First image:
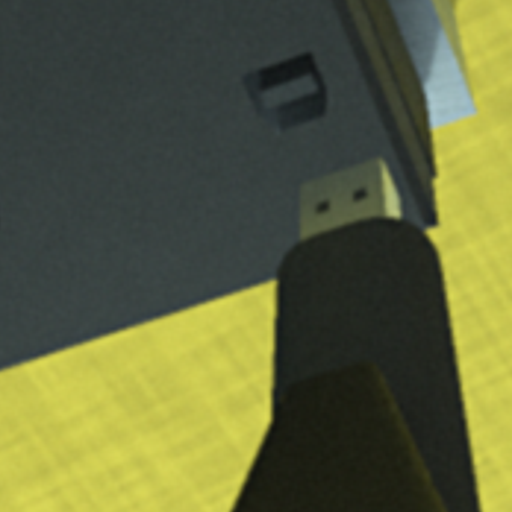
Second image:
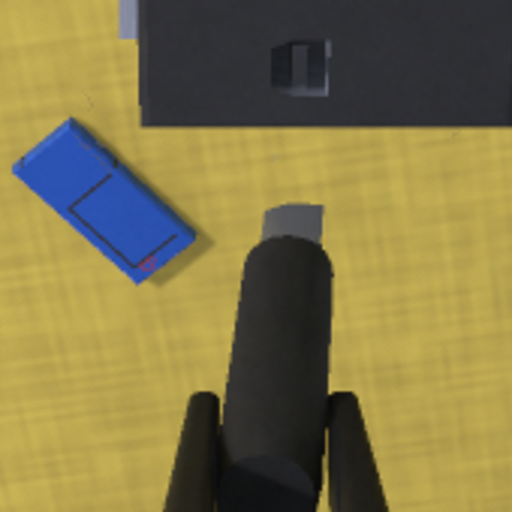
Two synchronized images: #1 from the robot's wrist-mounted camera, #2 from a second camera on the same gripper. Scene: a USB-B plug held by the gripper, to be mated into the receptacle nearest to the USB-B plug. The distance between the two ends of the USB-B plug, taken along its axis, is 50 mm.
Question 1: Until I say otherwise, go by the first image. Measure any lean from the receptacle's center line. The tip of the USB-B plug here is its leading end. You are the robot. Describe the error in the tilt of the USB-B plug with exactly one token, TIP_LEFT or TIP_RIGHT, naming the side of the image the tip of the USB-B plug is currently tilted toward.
TIP_LEFT
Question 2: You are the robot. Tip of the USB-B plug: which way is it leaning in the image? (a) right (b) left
b
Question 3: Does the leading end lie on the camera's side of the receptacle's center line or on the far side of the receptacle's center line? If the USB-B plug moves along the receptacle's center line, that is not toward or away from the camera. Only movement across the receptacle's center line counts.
Camera's side
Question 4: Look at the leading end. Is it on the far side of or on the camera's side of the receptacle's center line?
Camera's side
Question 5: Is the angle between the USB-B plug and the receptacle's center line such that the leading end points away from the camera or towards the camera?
Towards
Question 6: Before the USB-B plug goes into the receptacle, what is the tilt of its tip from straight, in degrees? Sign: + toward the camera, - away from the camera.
+3.8°
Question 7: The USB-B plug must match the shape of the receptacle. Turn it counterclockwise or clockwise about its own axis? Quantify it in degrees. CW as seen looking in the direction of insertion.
0.0 degrees
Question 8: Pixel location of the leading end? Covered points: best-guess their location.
(354, 201)
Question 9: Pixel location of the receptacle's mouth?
(288, 94)
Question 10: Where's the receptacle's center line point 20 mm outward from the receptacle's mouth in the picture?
(279, 169)
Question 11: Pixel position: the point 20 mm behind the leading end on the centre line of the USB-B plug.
(362, 329)
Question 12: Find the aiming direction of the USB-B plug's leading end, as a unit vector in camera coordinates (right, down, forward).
[0.04, -0.34, 0.94]
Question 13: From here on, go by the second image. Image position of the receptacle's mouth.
(299, 68)
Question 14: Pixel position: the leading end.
(293, 230)
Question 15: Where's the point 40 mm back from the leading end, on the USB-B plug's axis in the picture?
(272, 440)
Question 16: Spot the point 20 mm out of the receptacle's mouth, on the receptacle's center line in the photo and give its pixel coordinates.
(303, 137)
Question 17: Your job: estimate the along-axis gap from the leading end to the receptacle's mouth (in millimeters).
29.9 mm
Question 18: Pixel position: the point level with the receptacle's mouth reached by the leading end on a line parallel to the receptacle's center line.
(289, 116)
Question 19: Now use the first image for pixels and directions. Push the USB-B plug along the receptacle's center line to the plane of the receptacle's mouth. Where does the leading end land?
(354, 82)
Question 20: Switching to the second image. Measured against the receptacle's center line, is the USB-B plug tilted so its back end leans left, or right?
Left
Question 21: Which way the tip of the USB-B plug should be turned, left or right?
It should be turned to the left.
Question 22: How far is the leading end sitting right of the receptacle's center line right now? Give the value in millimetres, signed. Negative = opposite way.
-1.8
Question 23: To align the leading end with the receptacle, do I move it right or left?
Right
